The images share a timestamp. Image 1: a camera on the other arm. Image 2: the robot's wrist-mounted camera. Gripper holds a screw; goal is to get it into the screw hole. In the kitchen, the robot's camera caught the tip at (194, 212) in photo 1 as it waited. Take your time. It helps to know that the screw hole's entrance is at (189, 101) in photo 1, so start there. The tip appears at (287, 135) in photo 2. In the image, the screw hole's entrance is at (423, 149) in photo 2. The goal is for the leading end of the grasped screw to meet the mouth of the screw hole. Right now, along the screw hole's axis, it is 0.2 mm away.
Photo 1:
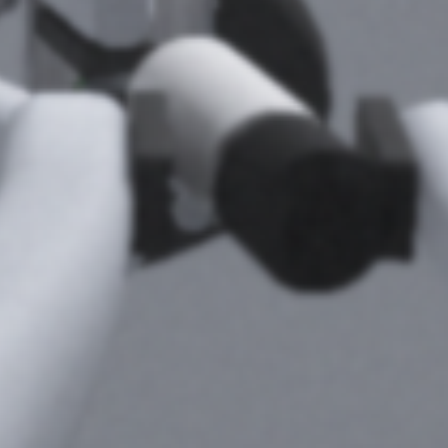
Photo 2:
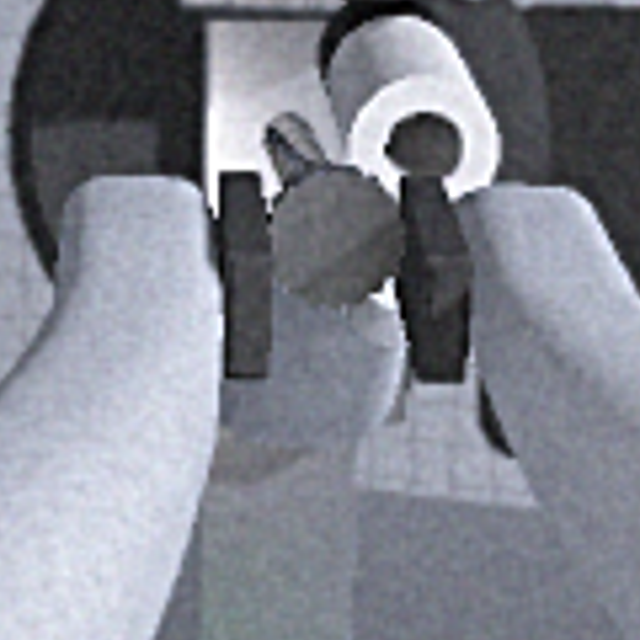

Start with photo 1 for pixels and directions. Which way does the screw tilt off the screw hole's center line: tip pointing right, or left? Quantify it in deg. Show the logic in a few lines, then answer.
Tip at (194, 212)
20 mm back along its center line: (130, 124)
If it were straight, that would be at (120, 133)
The difference has a component of 9.9 px right
At about 12.47 px/mm, that's 9.9 / 12.47 = 0.8 mm
Its tail end leans asin(0.8 / 20) = 2° that way, so its tip points left
So: Left, 2 degrees
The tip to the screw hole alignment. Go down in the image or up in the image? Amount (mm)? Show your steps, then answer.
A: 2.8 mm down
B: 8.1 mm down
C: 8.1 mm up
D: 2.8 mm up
Tip at (194, 212), screw hole at (189, 101)
Gap along the axis ≈ 0.2 mm
Pushed straight in, it lands at (195, 213)
Its miss has a component of 112.4 px down in the image
Scale that way ≈ 13.86 px/mm
Offset = 112.4 / 13.86 = 8.1 mm
So: C
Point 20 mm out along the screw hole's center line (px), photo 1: (114, 32)
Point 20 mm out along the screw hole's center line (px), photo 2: (462, 241)
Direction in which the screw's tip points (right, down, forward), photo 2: [-0.05, -0.28, 0.96]
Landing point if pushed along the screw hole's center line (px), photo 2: (286, 134)
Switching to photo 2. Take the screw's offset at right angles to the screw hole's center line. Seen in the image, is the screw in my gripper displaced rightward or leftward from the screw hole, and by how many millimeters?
Leftward, 8.1 mm
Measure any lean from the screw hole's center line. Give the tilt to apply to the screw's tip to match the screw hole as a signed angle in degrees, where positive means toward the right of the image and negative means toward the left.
+2°
